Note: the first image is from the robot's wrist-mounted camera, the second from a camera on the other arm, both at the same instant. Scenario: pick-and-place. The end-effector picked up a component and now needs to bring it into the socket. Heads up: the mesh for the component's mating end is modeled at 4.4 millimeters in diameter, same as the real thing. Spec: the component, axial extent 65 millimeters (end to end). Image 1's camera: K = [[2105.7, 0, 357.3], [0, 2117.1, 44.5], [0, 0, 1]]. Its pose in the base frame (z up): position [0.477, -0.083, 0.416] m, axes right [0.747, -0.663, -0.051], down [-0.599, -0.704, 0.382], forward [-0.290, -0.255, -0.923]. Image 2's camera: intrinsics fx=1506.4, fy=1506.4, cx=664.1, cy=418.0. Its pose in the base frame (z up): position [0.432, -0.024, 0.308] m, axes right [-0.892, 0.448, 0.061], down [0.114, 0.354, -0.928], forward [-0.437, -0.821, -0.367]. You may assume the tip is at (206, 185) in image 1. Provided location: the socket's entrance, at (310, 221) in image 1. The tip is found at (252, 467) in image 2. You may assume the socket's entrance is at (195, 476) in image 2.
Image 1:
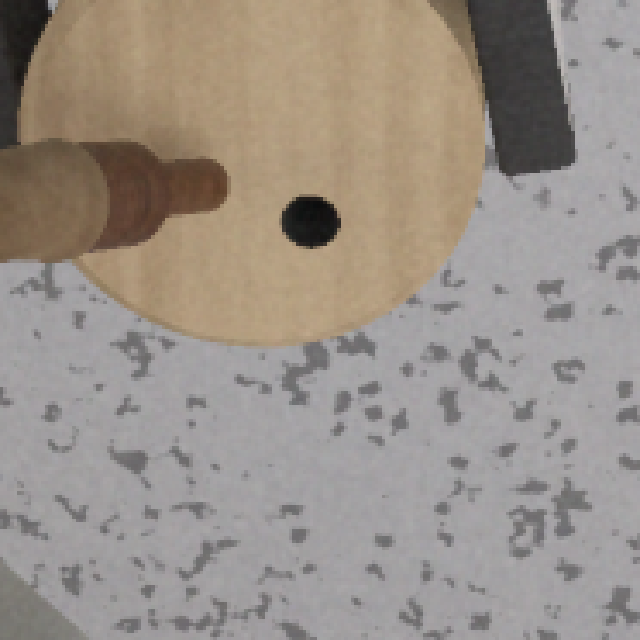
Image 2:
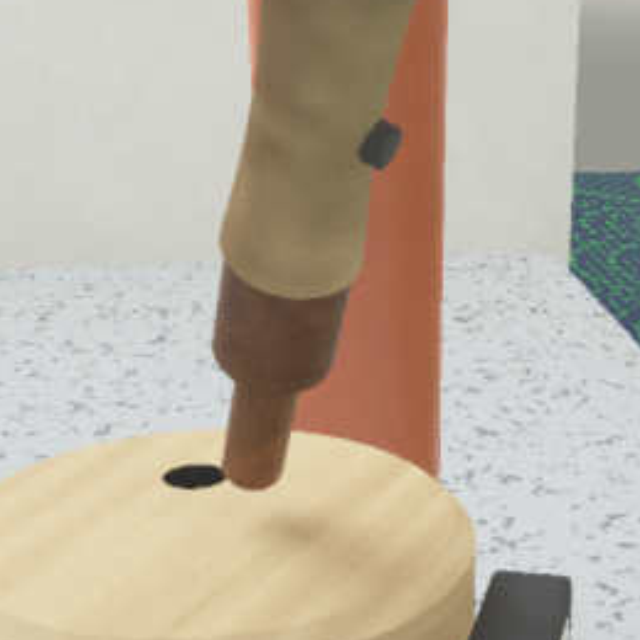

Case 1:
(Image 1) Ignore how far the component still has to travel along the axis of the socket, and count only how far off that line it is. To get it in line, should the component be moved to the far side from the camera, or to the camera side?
To the far side from the camera, 4 mm.
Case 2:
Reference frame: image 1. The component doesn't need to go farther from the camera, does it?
Yes, it does.
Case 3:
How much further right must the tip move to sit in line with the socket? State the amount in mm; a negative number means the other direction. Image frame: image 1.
9
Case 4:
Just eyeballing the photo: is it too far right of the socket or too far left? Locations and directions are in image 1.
It's too far left.
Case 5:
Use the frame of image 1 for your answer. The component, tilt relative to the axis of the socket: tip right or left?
Right
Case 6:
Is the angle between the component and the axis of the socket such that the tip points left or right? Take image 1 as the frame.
Right
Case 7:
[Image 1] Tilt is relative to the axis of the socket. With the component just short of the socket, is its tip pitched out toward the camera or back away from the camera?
Back away from the camera
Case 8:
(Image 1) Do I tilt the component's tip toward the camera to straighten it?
Yes.
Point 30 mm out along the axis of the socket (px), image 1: (280, 418)
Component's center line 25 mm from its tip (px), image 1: (41, 201)
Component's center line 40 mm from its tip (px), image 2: (331, 29)
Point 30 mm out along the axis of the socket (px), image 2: (174, 94)
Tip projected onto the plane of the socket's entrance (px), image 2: (254, 520)
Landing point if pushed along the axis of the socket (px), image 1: (212, 162)
